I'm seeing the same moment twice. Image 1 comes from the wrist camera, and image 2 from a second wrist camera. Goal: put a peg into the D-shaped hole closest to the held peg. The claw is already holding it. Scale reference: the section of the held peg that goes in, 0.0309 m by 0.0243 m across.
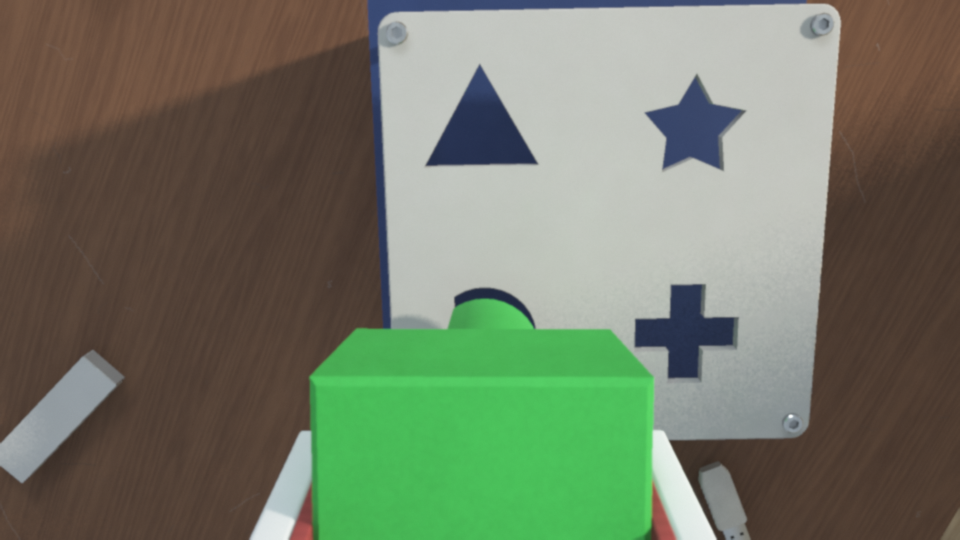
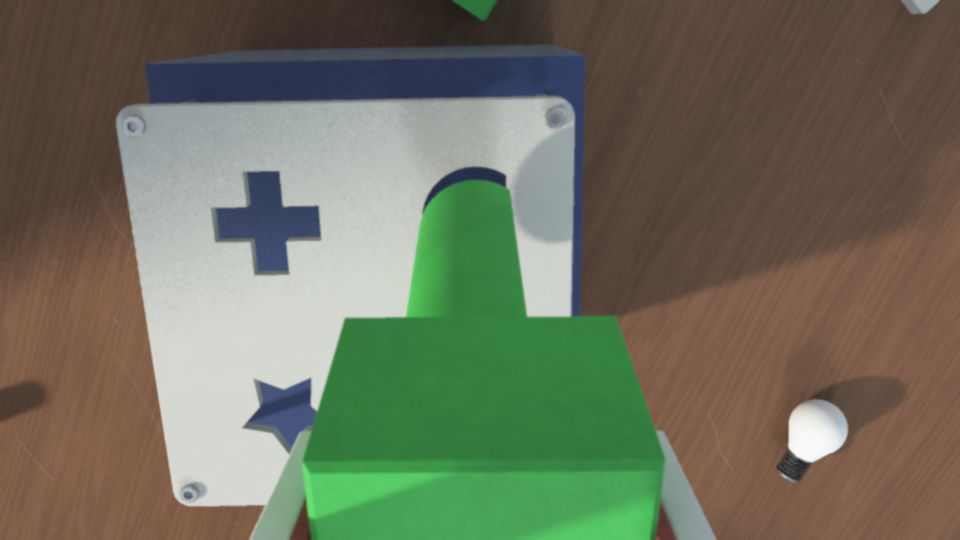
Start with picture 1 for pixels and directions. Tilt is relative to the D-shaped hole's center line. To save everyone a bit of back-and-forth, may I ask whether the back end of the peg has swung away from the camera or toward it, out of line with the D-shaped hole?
Toward

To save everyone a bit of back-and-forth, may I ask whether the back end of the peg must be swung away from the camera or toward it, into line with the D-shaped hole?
Away
